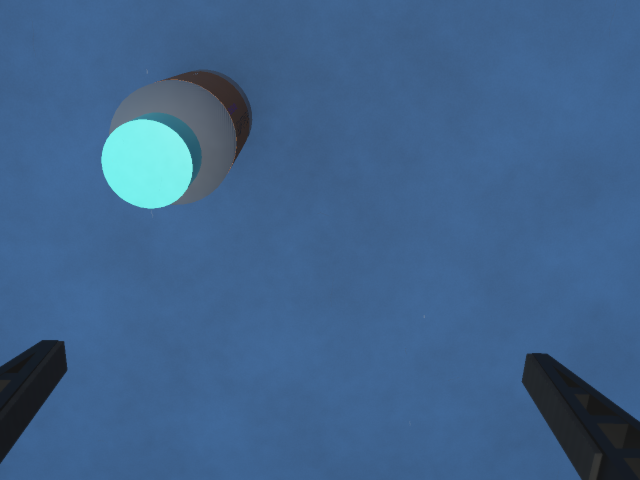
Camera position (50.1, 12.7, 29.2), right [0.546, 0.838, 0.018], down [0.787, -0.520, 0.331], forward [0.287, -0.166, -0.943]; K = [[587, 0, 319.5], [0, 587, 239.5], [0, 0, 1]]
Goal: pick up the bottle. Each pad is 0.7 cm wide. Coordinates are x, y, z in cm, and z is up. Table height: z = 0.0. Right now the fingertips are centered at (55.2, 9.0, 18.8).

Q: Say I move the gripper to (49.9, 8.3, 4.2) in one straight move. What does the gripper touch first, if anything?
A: The bottle

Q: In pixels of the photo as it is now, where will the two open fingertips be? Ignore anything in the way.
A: (104, 88) and (330, 97)

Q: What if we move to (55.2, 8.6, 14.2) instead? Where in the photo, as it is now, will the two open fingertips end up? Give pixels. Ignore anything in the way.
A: (121, 275) and (455, 285)

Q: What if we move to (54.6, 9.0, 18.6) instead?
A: (49, 326) and (505, 339)

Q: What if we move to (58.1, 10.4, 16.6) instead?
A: (224, 367) and (595, 377)

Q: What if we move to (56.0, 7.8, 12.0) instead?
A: (136, 283) and (427, 291)

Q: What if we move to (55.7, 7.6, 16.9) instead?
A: (67, 359) and (454, 369)

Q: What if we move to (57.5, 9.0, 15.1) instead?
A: (175, 346) and (514, 355)
